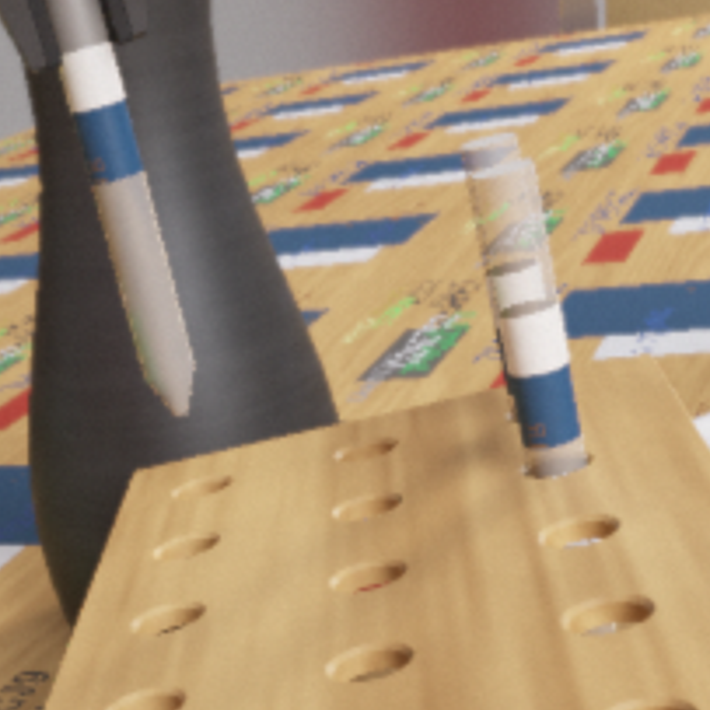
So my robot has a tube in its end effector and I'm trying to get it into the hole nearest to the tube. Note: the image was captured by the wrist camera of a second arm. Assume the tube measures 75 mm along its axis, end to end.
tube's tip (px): [181, 414]
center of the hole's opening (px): [201, 487]
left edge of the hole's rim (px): [175, 494]
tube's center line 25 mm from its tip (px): [139, 260]
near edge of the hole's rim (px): [204, 494]
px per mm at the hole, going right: 6.2
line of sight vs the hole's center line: 73°
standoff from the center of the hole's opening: 13 mm
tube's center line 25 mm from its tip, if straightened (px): [139, 261]
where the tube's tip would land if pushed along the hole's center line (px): [200, 487]
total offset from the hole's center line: 0 mm
